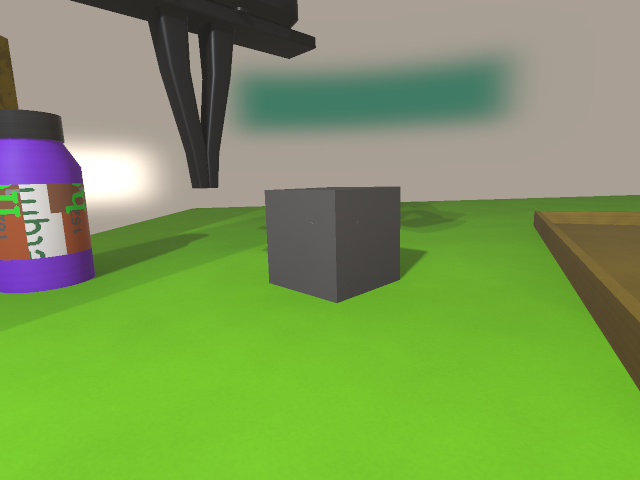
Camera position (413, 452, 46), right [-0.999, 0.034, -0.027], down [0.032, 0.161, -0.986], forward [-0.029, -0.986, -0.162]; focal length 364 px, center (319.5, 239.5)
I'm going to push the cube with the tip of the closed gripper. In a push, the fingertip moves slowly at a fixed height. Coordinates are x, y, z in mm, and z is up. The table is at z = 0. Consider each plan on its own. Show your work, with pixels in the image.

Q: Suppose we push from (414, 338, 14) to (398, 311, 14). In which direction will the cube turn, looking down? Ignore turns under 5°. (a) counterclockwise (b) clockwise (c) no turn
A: Center of mass: (333, 235)
Path: (307, 278) to (346, 259)
Looking along the push, its line passes 13 mm right of the center of mass.
Pushing on the right turns it counterclockwise.
Answer: a

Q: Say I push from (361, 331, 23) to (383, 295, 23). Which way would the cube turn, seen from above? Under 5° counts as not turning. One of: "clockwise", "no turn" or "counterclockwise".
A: Center of mass: (333, 235)
Path: (459, 244) to (376, 231)
Looking along the push, its line passes 14 mm right of the center of mass.
Pushing on the right turns it counterclockwise.
Answer: counterclockwise
